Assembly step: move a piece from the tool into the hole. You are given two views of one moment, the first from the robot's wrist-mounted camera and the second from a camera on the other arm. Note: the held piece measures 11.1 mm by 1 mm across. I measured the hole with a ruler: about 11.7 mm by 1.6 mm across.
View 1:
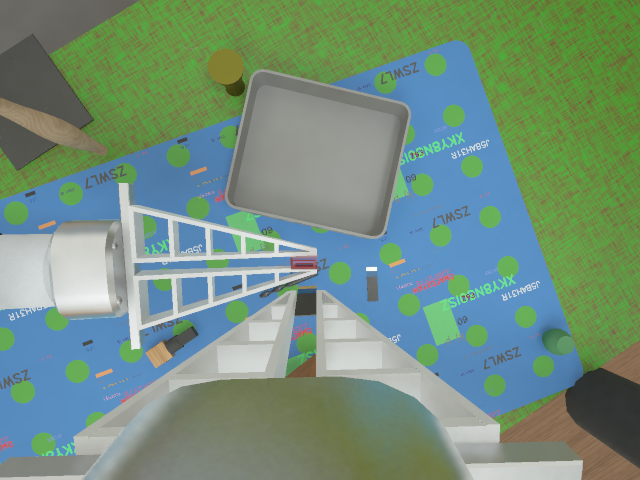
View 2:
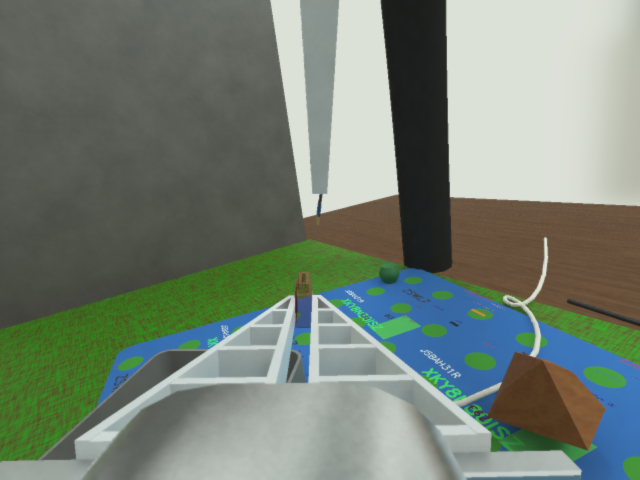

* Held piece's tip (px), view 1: [307, 286]
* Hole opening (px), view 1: [303, 265]
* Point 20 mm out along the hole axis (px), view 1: [302, 271]
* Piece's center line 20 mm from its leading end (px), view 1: [306, 301]
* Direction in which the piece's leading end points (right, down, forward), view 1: [-0.01, -0.27, 0.96]
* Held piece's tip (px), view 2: [317, 222]
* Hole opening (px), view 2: [303, 277]
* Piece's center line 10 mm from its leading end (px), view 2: [319, 202]
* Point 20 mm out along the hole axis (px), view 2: [302, 240]
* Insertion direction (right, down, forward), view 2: [0.01, 0.96, 0.29]
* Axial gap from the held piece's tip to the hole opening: 28.6 mm
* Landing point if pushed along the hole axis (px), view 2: [317, 275]
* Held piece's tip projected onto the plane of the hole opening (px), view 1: [308, 275]
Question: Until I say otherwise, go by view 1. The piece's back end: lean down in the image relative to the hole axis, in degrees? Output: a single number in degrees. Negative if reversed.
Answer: 8
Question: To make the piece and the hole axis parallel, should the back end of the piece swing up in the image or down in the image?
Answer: Up
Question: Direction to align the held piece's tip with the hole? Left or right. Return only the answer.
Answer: Left
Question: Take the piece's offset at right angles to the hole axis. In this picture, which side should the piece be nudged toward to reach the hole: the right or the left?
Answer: It should be nudged toward the left.
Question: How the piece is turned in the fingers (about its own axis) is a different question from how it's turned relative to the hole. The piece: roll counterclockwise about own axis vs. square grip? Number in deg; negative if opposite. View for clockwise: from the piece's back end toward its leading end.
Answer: 2
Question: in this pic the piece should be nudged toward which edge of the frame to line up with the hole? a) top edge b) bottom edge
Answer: a
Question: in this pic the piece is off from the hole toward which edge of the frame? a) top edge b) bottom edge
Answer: b
